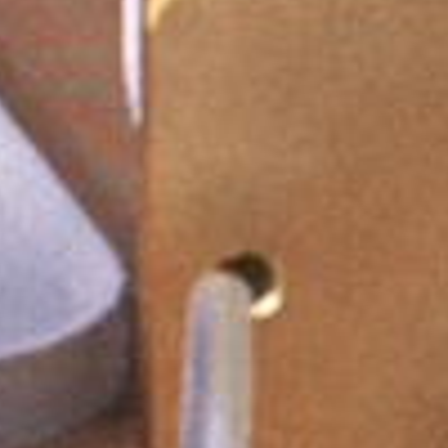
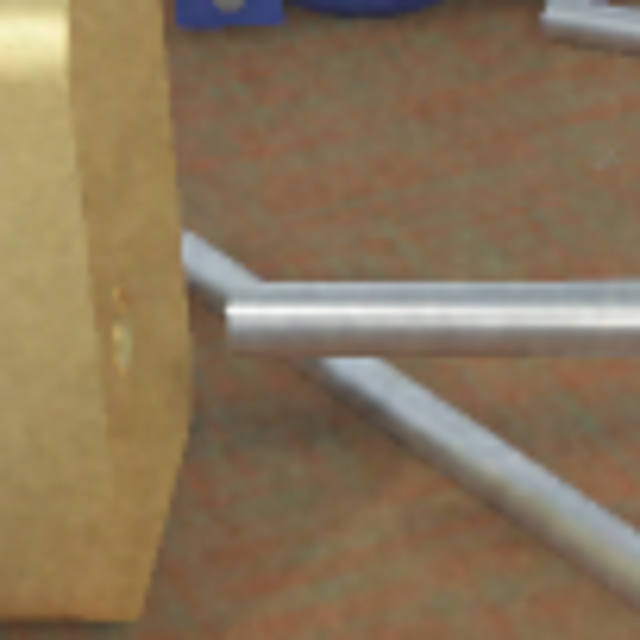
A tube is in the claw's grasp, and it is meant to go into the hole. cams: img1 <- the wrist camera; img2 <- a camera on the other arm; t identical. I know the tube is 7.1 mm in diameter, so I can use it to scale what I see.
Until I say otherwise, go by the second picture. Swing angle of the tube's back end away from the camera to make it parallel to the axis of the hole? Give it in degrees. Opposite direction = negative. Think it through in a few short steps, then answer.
If it were straight, the tube would be seen about 82° from end-on
It's seen about 80° from end-on
Its back end leans 82 - 80 = 2° toward the camera, so its leading end points away from the camera
Answer: 2
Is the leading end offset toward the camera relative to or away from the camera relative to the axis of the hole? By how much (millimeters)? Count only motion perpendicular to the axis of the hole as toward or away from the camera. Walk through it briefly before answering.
The second picture: leading end at [235, 319], hole at [122, 329]
The first picture: leading end at [221, 301], hole at [247, 283]
Let g be the gap along the axis, d the offset away from the second picture's camera, and s the offset downward in the second picture
s ≈ -1.1 mm
In the second picture it looks 10.4 mm out along the axis: 0.98 g + 0.18 d = 10.4
In the first picture it looks -3.1 mm across the axis (right is positive): 0.84 d - 0.55 s = -3.1
Solving: g = 11.4 mm, d = -4.4 mm
Answer: Toward, 4.4 mm
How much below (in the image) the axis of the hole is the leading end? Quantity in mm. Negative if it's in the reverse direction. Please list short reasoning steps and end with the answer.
Leading end at [235, 319], hole at [122, 329]
Gap along the axis ≈ 11.4 mm
Pushed straight in, it lands at [113, 318]
Its miss has a component of 11.2 px up in the image
Scale that way ≈ 10.64 px/mm
Offset = 11.2 / 10.64 = 1.1 mm
Answer: -1.1
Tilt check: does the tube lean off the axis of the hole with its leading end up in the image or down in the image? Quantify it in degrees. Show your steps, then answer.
Leading end at [235, 319]
30 mm back along its center line: [557, 319]
If it were straight, that would be at [557, 322]
The difference has a component of 2.9 px up in the image
At about 10.94 px/mm, that's 2.9 / 10.94 = 0.3 mm
Its back end leans asin(0.3 / 30) = 1° that way, so its leading end points down in the image
Answer: Down, 1 degree
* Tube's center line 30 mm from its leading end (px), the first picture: [215, 422]
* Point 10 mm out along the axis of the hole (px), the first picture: [249, 320]
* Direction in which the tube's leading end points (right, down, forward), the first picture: [0.03, -0.43, 0.90]
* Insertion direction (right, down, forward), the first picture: [0.00, -0.46, 0.89]
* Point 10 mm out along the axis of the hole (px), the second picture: [226, 330]
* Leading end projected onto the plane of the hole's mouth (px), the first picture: [219, 259]
